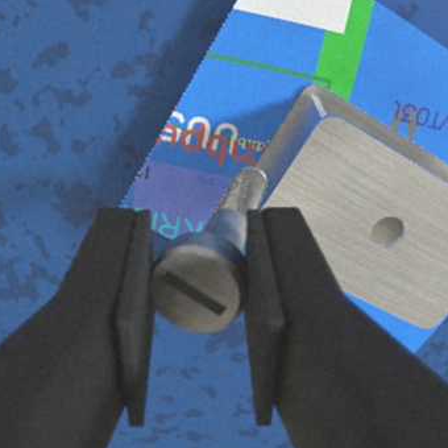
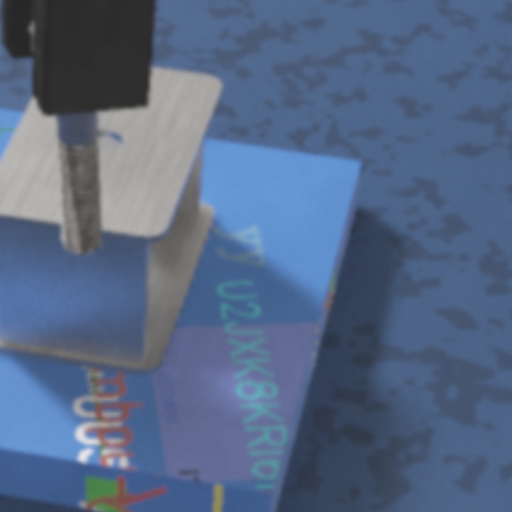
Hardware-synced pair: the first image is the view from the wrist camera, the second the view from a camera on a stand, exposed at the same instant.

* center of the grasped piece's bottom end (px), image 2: (82, 241)
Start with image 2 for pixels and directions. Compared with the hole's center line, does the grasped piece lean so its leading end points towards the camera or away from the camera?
away
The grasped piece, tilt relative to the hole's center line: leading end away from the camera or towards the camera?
away
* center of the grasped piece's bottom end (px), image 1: (251, 181)
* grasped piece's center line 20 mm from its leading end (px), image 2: (79, 167)
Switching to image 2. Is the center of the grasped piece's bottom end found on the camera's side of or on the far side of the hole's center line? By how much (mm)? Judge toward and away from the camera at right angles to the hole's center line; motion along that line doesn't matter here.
38.3 mm to the camera's side
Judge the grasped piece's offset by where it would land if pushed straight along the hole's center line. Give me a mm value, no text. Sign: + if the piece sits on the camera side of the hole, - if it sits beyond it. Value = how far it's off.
38.3
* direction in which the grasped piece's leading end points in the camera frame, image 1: [0.25, -0.19, 0.95]
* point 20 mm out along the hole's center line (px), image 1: (407, 273)
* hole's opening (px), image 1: (388, 232)
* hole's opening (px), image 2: (101, 141)
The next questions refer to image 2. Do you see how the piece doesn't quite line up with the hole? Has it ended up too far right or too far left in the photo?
It's ended up too far left.
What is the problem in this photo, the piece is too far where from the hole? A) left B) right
A
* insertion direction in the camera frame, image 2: [-0.04, 0.77, 0.64]
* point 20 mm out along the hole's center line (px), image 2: (102, 58)
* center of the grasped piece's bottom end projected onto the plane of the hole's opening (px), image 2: (82, 244)
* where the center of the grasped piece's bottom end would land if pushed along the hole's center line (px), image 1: (251, 180)
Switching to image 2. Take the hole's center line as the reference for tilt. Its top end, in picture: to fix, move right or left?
right
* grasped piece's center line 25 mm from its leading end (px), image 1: (231, 220)
